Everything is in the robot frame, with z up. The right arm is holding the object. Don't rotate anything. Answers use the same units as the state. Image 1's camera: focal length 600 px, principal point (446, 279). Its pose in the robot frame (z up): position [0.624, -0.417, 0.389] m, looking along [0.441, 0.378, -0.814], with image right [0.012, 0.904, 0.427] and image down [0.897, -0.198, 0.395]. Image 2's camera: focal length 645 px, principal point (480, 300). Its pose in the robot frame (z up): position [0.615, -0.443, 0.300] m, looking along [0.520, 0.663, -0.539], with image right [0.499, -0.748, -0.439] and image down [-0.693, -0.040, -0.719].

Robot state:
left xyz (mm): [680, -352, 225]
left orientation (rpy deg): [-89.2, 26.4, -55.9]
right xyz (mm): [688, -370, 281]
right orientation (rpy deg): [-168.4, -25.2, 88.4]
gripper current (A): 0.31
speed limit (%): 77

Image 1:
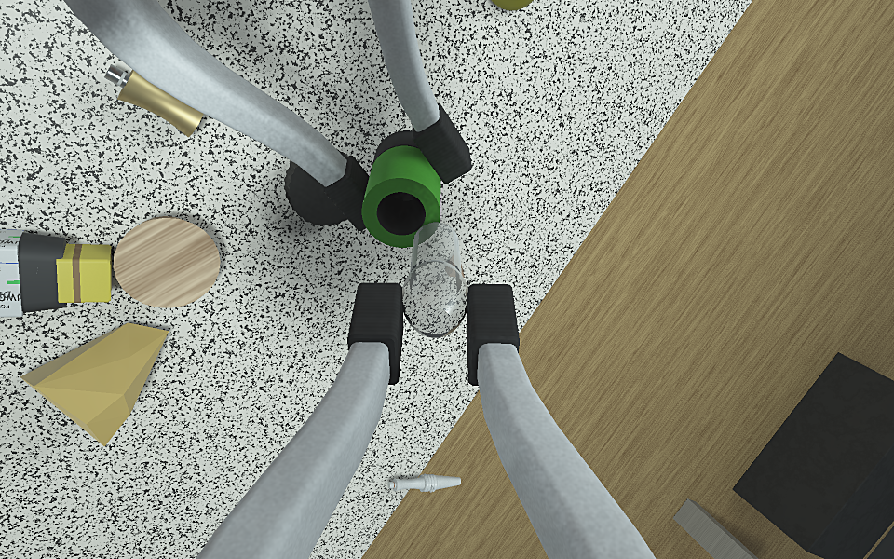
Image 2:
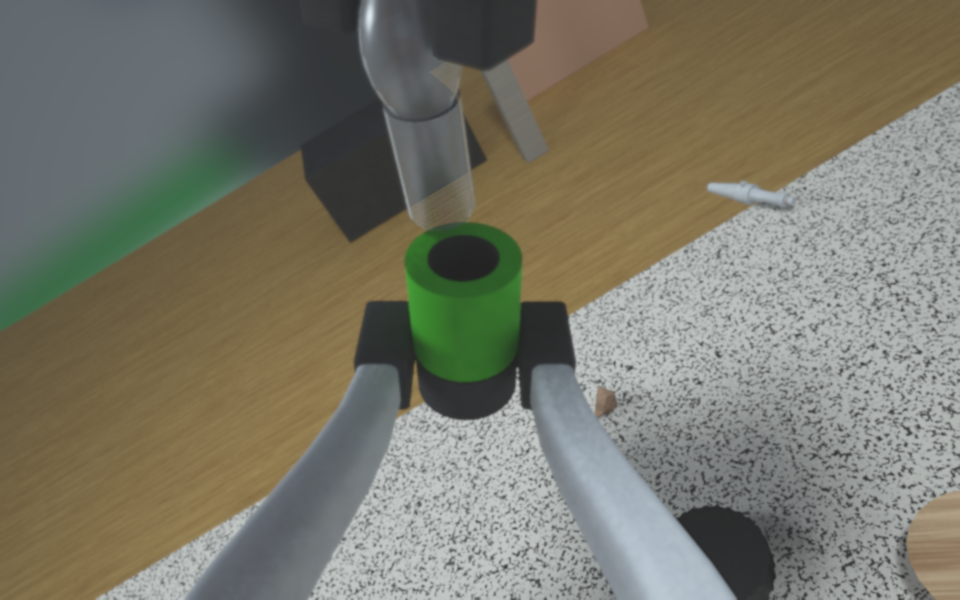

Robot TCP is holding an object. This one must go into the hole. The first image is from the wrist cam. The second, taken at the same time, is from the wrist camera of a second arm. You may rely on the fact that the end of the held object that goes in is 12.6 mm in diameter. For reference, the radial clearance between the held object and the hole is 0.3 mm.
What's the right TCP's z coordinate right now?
281 mm
